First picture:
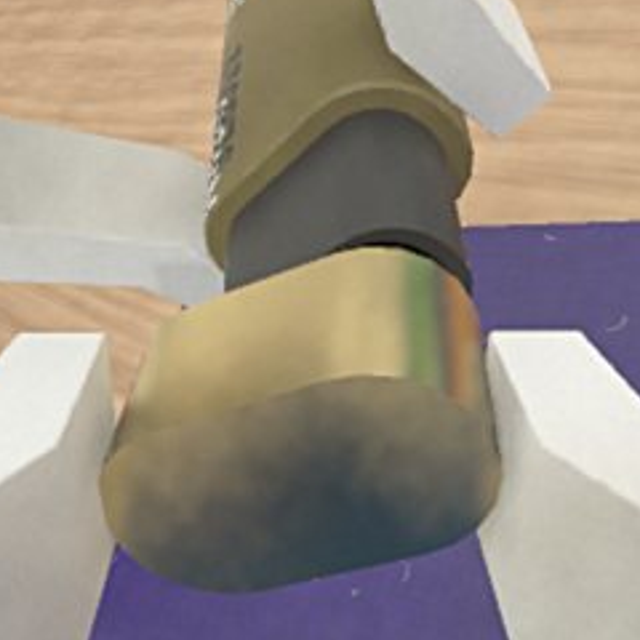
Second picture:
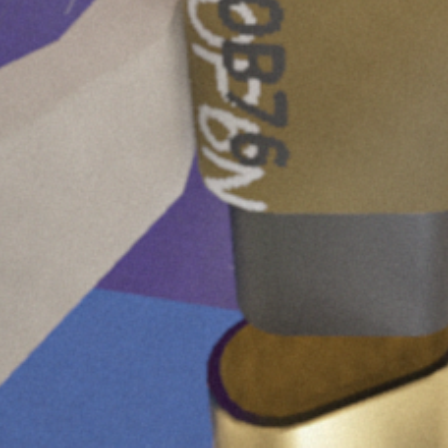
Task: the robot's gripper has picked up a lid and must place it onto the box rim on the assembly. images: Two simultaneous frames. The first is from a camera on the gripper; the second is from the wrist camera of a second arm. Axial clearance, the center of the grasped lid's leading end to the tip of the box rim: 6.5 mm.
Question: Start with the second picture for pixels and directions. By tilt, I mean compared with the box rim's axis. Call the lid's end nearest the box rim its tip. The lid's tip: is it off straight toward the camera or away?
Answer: Away, by 10°.

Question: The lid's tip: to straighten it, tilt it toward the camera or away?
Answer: Toward, by 10°.

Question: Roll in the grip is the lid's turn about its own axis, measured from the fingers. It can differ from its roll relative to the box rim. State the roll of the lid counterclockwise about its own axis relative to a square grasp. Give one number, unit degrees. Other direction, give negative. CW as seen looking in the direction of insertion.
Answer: +25

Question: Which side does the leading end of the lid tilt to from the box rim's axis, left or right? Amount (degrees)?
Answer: 3 degrees left

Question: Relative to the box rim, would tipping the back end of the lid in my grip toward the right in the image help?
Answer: No

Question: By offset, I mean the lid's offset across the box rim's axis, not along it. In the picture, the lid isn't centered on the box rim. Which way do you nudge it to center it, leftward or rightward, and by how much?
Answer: Rightward, 1.5 mm

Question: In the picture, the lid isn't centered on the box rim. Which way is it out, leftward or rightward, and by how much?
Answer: Leftward, 1.5 mm

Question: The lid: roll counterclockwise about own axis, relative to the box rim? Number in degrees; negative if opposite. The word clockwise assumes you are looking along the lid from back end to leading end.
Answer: -22

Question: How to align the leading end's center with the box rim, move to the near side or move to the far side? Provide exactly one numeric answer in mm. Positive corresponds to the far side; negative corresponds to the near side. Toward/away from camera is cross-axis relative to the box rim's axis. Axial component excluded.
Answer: +3.9

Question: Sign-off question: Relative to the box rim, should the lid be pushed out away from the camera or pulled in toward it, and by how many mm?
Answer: Out away from the camera, 3.9 mm

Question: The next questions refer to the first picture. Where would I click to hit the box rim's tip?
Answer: [339, 329]

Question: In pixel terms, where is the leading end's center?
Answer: [306, 362]

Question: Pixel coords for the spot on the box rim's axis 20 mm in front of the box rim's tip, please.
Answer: [347, 474]

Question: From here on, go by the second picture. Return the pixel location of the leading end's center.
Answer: [339, 340]

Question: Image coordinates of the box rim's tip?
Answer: [349, 283]

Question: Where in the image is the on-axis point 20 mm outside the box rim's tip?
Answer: [349, 381]

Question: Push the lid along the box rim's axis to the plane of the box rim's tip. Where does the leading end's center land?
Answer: [339, 305]

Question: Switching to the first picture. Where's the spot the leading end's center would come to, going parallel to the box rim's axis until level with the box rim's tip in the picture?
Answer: [305, 319]
